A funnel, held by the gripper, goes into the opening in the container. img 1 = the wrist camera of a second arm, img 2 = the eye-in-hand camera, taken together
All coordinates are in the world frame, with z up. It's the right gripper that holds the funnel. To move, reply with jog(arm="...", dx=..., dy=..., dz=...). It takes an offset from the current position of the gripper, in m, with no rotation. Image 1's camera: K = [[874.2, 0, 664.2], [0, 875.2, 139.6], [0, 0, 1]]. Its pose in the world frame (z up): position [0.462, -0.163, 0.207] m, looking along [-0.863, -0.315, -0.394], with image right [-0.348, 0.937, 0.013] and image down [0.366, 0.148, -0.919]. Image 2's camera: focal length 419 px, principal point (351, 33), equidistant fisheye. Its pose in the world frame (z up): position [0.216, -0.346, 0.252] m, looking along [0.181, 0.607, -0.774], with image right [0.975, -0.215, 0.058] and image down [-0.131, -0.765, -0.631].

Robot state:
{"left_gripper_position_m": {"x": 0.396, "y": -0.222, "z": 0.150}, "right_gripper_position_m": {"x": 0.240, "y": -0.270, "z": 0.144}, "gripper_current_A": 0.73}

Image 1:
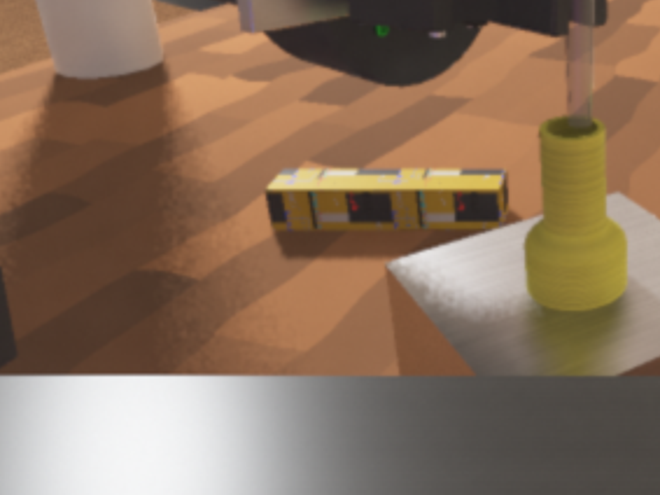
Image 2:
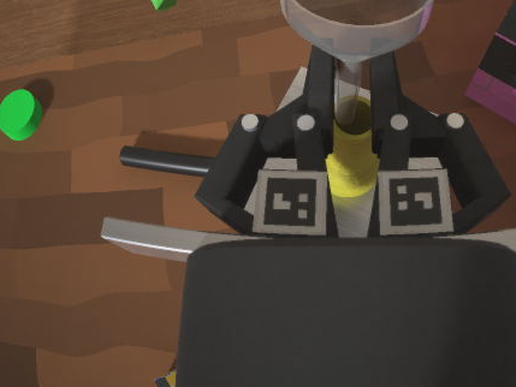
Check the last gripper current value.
0.73 A
